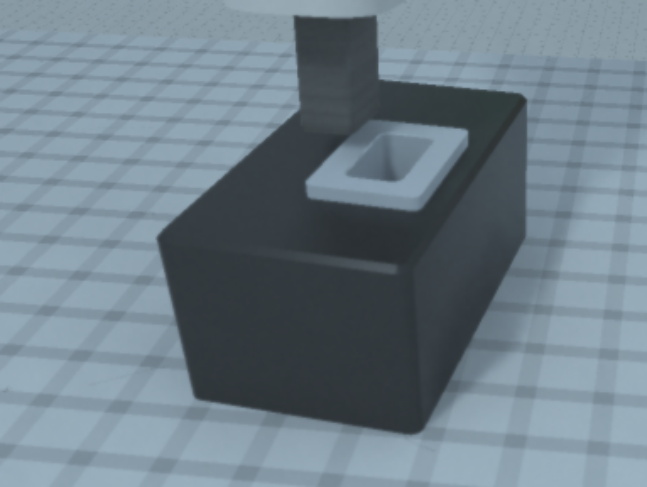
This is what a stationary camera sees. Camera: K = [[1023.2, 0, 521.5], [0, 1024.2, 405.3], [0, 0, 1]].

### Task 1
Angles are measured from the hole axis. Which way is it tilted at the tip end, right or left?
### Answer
left

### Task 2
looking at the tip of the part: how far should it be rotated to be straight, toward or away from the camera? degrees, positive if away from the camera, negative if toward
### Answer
+7°

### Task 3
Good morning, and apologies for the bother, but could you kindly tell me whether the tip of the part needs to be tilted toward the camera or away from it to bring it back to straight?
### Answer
Away

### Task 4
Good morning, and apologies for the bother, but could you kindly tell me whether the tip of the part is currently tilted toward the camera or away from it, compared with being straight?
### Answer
Toward

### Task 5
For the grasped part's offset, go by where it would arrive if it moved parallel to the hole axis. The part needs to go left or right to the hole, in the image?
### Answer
Right

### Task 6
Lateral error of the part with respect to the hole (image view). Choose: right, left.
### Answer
Left

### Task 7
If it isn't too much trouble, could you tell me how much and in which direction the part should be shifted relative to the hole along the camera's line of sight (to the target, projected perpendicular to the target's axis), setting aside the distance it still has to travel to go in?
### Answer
14 mm toward the camera

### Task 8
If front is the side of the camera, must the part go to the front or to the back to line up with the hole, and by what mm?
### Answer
To the front, 14 mm.

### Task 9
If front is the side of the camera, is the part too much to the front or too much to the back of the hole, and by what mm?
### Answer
Too much to the back, 14 mm.
